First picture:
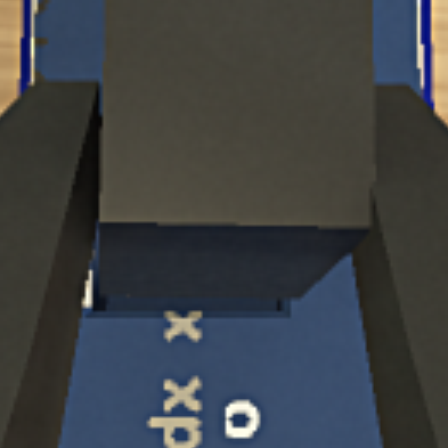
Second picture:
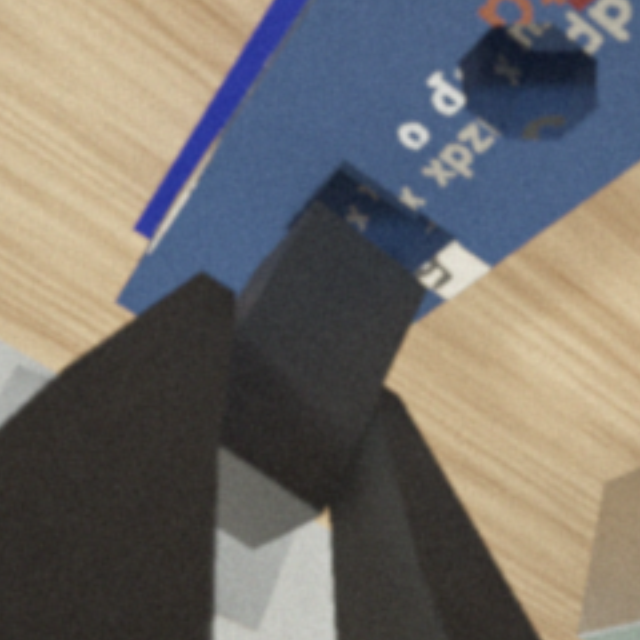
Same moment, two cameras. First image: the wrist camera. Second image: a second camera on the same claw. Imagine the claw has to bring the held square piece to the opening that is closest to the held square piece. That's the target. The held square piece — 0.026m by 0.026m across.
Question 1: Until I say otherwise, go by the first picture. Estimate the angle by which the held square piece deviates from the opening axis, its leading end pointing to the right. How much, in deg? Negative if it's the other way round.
-5
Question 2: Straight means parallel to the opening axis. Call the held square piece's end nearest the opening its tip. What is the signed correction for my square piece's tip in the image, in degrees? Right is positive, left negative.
5°
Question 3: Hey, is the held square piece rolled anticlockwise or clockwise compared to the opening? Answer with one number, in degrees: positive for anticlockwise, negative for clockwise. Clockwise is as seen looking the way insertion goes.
0
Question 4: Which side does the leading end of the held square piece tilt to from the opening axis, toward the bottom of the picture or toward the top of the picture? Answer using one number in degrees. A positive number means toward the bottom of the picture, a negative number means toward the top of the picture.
-1
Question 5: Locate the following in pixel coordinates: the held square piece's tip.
x=201, y=198
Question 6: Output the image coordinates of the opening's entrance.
x=188, y=216
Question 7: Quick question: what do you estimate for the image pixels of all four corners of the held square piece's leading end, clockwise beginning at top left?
x=103, y=99, x=298, y=106, x=299, y=298, x=98, y=296
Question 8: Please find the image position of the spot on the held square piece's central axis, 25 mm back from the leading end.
x=217, y=154
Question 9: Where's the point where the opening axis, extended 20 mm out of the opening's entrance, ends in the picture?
x=184, y=183
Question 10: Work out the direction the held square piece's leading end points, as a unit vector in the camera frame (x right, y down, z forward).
[-0.15, 0.21, 0.97]
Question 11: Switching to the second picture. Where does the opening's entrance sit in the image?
x=365, y=236
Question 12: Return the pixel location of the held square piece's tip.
x=339, y=276
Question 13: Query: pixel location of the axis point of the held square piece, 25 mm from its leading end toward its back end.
x=286, y=372
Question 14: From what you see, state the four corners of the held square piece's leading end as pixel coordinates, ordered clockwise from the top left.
x=317, y=199, x=429, y=286, x=358, y=342, x=256, y=267
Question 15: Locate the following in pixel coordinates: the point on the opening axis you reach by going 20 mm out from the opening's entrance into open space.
x=334, y=312
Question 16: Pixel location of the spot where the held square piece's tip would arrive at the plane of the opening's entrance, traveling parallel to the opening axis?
x=358, y=230
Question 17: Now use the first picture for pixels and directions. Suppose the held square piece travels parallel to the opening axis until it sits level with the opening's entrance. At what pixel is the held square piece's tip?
x=202, y=218
